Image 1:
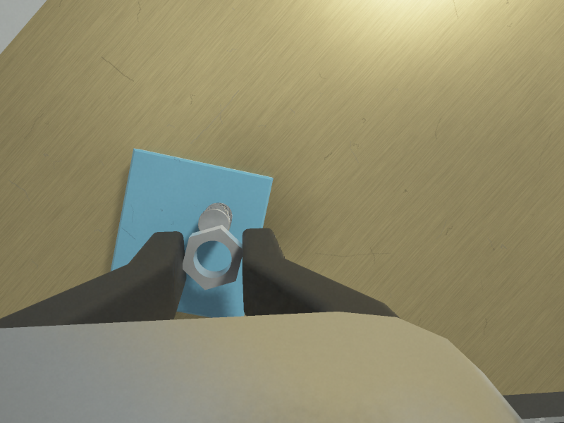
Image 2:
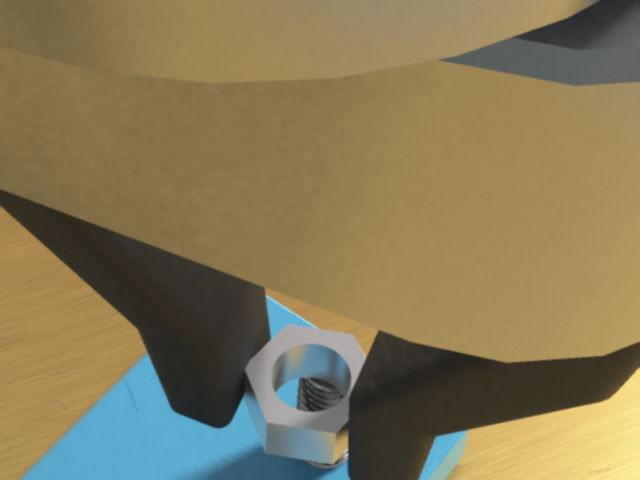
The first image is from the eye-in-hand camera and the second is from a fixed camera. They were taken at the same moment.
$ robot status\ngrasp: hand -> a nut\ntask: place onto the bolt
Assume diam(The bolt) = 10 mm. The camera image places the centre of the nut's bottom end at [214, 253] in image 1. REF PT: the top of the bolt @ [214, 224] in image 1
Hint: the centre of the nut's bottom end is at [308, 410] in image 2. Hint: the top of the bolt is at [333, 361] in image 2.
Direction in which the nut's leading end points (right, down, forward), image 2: [-0.05, 0.62, 0.78]
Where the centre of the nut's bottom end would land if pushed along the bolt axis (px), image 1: [214, 253]
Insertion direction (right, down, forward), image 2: [-0.05, 0.62, 0.79]
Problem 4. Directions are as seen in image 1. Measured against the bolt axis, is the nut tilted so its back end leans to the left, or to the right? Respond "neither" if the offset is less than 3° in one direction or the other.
neither
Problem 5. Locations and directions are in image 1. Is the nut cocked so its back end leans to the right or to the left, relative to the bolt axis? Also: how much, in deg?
0°
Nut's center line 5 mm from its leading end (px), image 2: [310, 391]
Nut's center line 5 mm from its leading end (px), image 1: [213, 257]
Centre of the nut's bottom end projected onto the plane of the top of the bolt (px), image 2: [308, 410]
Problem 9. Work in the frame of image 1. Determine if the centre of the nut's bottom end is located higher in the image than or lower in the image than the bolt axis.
Lower
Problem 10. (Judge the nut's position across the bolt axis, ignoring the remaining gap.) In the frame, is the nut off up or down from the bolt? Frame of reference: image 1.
down
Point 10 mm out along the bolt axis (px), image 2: [337, 322]
